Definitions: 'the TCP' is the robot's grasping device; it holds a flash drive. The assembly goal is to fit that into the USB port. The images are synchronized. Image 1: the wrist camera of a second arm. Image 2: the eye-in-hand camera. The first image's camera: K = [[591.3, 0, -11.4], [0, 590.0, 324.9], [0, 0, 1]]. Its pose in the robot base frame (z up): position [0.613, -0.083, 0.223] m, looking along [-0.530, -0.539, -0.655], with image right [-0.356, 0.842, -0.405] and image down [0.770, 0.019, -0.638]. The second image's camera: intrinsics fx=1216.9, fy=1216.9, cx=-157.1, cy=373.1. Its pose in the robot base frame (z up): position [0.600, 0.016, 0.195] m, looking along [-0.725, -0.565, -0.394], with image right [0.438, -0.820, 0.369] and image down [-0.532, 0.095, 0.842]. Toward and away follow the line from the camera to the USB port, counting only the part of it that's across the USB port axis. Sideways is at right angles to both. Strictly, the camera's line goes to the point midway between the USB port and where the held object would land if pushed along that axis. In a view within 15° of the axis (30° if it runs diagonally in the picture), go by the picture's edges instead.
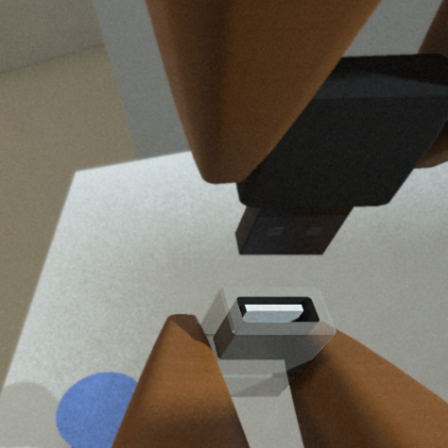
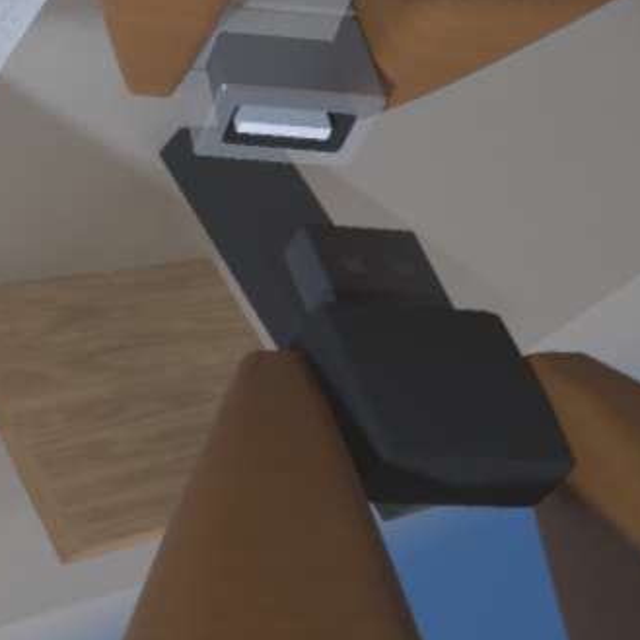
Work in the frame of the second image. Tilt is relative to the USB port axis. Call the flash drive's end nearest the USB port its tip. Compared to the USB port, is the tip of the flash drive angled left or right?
Left.
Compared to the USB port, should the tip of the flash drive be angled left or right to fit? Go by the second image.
Right.
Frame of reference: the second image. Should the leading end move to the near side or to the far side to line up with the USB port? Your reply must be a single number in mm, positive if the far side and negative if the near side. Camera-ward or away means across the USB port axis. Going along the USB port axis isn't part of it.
-5
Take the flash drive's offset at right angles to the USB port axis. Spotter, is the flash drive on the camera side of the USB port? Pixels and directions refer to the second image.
No
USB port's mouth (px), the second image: (288, 129)
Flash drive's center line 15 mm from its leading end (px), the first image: (316, 171)
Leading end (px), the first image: (277, 244)
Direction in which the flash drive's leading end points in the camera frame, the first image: [0.08, 0.51, 0.86]
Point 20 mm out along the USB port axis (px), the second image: (327, 272)
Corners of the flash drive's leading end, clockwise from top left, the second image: (301, 221), (414, 229), (392, 261), (281, 254)
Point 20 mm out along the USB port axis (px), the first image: (339, 224)
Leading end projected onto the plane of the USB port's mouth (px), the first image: (245, 295)
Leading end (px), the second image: (347, 242)
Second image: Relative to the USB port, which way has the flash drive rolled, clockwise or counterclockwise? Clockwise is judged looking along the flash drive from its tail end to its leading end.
Clockwise
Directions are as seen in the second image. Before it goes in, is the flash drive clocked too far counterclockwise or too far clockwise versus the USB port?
clockwise
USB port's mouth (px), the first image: (277, 309)
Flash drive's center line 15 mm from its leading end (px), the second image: (402, 355)
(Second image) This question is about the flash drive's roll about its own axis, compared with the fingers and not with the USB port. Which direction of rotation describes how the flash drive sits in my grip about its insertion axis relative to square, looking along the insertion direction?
Clockwise
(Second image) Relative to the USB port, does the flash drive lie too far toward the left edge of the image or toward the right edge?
It lies too far toward the right edge.
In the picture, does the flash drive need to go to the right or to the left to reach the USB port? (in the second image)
It needs to go to the left.
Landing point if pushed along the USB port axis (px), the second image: (322, 153)
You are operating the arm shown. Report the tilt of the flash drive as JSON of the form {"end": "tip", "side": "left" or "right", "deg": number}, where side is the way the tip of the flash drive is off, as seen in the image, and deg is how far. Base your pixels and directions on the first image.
{"end": "tip", "side": "right", "deg": 2}
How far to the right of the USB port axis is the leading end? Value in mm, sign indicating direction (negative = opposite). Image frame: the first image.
-5
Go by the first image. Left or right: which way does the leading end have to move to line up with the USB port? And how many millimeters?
5 mm right
